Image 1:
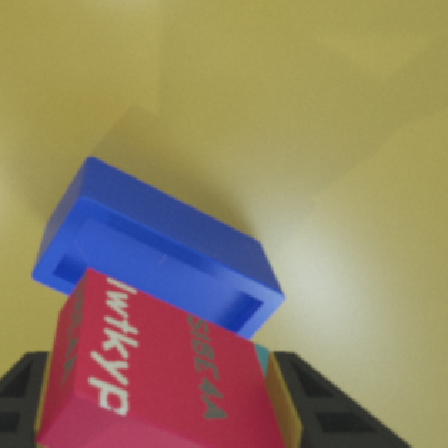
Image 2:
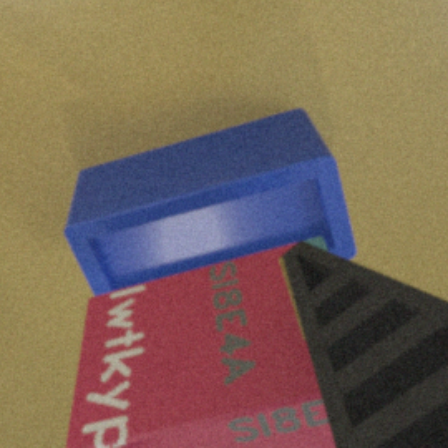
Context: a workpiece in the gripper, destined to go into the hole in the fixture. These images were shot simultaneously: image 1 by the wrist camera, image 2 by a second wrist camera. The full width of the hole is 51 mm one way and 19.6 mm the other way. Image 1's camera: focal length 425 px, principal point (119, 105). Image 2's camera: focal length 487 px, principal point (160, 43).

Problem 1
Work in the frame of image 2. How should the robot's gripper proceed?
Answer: It's lined up and straight, so guide it straight in.
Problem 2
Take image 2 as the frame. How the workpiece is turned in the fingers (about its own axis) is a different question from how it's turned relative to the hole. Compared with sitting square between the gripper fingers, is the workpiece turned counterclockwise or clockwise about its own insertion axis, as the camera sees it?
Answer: Clockwise
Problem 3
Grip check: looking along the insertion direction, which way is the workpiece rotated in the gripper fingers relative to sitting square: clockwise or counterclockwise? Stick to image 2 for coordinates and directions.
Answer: Clockwise
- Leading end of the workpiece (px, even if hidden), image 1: (165, 328)
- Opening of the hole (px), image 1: (159, 288)
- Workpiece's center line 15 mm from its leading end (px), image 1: (172, 396)
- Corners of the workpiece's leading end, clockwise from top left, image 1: (89, 268), (264, 347), (232, 382), (62, 309)
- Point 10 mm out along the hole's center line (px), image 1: (162, 320)
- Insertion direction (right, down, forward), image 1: [0.02, -0.34, 0.94]
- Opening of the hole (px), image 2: (212, 244)
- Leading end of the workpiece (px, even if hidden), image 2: (212, 292)
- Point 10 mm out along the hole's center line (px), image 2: (217, 280)
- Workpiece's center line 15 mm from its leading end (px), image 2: (222, 368)
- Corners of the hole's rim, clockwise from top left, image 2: (87, 239), (317, 177), (335, 248), (117, 304)
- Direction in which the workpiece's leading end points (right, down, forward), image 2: [-0.01, -0.35, 0.94]
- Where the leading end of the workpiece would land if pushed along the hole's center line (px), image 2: (205, 237)
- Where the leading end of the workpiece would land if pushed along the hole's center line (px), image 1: (160, 280)
